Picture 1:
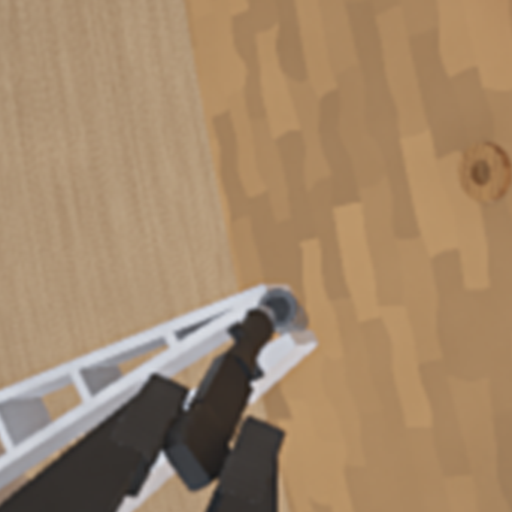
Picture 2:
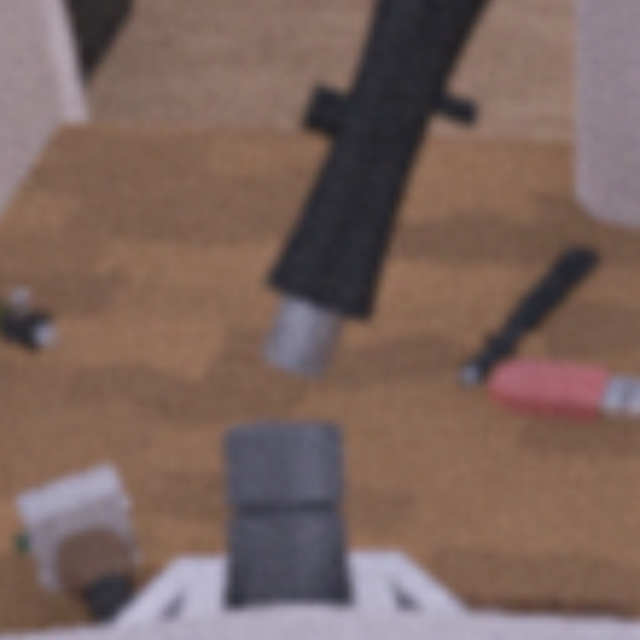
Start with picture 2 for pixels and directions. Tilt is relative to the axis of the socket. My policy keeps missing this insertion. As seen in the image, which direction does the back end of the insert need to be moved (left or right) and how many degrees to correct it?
Left, 22 degrees

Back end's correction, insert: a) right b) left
b

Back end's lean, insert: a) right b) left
a

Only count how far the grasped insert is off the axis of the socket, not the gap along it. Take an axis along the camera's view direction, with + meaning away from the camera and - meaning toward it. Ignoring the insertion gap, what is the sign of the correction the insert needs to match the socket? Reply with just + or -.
+

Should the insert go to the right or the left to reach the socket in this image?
The left

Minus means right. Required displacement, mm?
0.9 mm

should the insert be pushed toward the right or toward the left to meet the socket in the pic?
toward the left

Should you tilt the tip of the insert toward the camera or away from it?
toward
